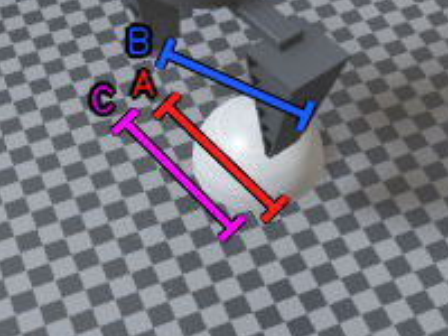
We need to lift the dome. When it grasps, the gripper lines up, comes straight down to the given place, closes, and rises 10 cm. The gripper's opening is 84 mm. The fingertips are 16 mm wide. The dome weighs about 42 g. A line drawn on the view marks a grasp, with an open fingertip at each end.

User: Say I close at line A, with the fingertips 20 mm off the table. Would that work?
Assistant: No
